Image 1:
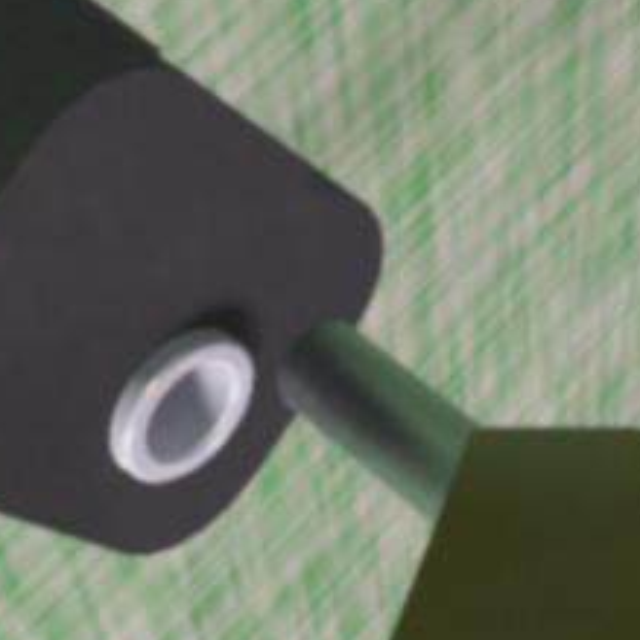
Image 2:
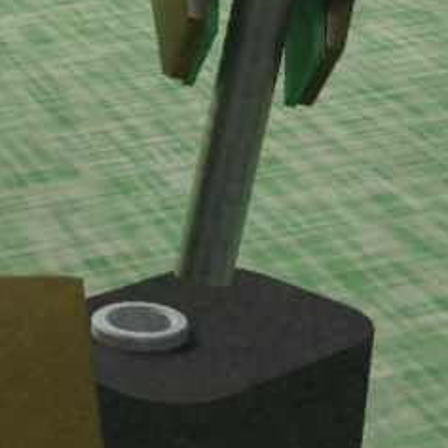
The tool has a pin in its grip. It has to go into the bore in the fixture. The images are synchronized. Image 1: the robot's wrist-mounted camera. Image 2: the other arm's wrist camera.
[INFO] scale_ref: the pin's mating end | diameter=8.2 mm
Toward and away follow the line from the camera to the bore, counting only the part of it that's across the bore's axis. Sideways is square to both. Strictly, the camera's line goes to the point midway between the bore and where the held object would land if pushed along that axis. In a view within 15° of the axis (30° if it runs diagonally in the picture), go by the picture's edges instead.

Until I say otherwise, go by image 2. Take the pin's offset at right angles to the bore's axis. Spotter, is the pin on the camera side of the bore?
Yes
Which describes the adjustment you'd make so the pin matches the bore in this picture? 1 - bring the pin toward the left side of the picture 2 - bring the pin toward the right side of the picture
1
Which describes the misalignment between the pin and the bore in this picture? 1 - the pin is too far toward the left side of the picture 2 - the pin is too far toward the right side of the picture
2
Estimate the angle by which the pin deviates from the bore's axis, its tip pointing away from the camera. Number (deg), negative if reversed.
-11
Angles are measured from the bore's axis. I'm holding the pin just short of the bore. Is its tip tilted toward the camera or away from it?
Toward the camera.
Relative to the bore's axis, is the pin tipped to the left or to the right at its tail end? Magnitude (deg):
right, 8°
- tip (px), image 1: (321, 366)
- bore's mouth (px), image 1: (192, 413)
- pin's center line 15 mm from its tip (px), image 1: (431, 453)
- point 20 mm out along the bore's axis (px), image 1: (365, 542)
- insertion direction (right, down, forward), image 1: [-0.77, -0.52, 0.37]
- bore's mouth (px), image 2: (140, 319)
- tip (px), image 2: (202, 279)
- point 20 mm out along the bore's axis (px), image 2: (148, 184)
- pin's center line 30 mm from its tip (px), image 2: (249, 63)
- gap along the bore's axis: 8.5 mm
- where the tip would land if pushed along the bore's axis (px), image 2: (197, 336)
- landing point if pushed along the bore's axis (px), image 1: (247, 313)
